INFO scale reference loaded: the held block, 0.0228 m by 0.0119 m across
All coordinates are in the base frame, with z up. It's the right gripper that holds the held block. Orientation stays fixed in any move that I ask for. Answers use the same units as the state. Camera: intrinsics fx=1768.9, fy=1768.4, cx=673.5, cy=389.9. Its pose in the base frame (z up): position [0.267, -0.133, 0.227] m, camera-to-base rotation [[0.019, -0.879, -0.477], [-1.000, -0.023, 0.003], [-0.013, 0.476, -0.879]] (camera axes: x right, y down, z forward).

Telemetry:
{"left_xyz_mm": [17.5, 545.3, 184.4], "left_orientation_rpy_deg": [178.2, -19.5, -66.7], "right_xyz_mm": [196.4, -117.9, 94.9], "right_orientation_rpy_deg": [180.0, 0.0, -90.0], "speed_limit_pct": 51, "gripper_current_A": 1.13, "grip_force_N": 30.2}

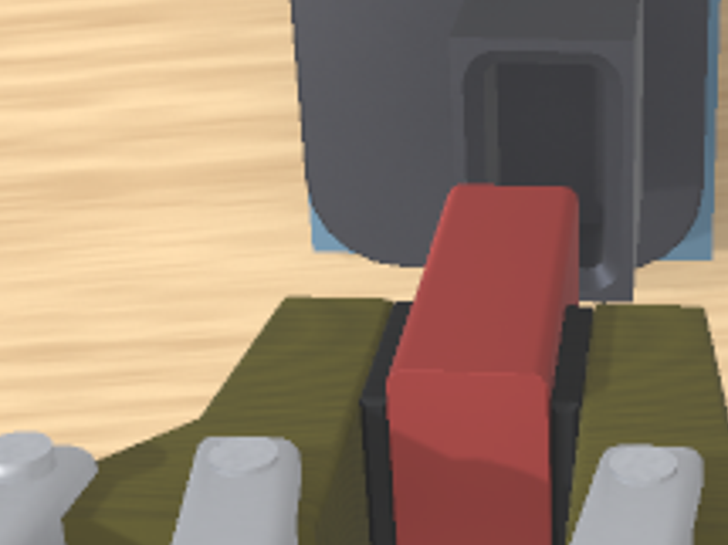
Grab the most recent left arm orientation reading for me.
[178.2, -19.5, -66.7]
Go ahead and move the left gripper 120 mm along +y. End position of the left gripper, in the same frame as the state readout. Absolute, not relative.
[17.5, 665.3, 184.4]
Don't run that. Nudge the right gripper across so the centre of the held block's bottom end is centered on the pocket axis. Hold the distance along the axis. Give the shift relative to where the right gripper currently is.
[-0.2, -0.2, 0.0]
